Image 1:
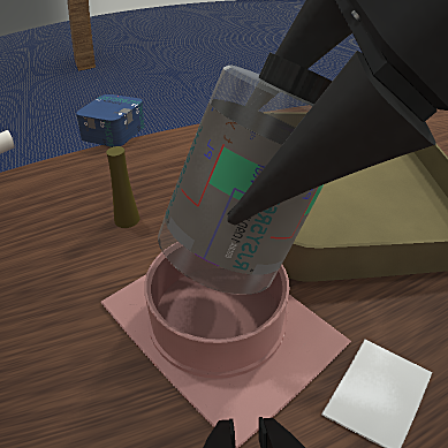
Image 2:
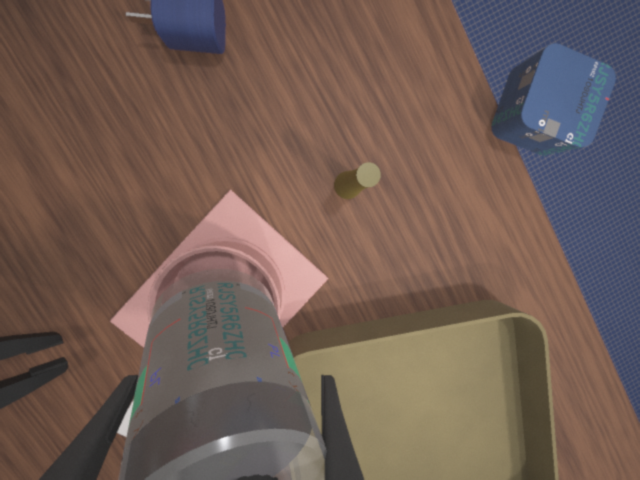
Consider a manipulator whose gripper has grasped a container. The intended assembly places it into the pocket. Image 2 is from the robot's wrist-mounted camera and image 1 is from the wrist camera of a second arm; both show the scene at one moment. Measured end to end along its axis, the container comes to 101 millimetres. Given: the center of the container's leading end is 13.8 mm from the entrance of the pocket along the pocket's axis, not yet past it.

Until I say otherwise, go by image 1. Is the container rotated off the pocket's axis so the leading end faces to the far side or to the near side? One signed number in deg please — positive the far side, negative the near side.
-14

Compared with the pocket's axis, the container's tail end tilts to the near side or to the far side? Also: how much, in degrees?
14° to the far side

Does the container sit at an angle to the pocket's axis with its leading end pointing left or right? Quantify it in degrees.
22° left

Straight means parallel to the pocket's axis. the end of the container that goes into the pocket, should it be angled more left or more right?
right

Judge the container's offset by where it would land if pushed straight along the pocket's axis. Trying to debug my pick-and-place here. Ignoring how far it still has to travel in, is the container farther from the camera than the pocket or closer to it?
Farther

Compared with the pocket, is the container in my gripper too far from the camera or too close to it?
It's too far from the camera.
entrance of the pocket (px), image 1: [216, 281]
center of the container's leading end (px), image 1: [215, 257]
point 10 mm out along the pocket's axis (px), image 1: [216, 268]
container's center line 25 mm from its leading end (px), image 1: [234, 215]
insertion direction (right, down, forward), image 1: [-0.04, 0.74, 0.67]
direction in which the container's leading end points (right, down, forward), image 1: [-0.39, 0.82, 0.41]
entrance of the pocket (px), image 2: [214, 310]
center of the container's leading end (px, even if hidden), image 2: [215, 316]
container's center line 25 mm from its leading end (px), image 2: [218, 350]
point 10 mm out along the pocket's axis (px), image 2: [210, 316]
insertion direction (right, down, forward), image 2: [-0.09, -0.09, 0.99]
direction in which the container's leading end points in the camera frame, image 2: [-0.35, -0.42, 0.84]
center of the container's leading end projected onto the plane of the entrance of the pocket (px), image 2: [221, 308]
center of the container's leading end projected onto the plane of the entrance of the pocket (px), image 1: [215, 275]

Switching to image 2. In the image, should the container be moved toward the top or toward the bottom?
Bottom

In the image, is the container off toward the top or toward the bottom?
Top

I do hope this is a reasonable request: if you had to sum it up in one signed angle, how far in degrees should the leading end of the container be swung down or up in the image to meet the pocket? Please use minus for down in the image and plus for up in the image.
-20°

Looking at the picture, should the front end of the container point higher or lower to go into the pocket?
lower

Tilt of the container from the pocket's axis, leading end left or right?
left

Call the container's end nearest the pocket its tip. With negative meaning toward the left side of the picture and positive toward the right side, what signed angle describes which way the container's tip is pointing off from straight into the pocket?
-16°
